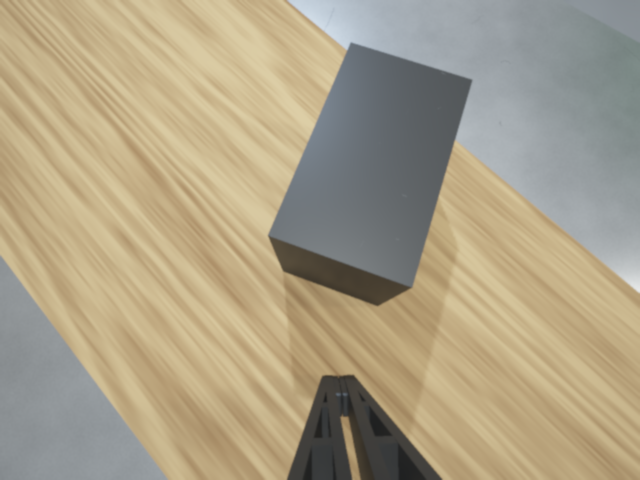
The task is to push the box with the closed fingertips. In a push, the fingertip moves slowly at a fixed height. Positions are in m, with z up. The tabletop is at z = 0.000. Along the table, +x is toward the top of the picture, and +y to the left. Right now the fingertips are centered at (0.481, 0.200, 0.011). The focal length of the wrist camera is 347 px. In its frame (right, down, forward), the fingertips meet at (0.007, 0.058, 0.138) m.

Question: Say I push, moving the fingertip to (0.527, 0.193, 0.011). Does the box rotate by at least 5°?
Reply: No

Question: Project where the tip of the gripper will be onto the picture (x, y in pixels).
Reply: (352, 271)

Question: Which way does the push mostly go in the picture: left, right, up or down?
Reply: up

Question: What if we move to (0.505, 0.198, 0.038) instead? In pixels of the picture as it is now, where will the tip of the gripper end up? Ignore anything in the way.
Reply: (348, 320)

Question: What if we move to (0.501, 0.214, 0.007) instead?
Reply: (305, 334)
